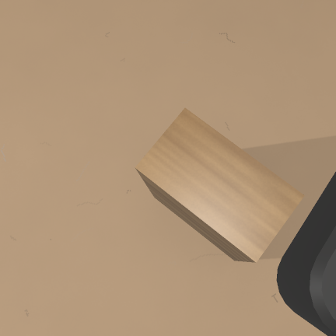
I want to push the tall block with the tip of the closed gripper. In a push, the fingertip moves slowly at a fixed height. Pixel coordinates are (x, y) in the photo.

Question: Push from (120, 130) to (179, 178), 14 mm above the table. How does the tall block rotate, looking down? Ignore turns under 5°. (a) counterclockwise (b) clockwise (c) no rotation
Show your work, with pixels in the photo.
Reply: In the photo, it goes mostly right.
The center of mass is at (213, 196). Projected to the push's height, it's at (211, 203).
The push's line passes through the center of mass.
Pushing right, through the center of mass, slides it with almost no turn.
Answer: c
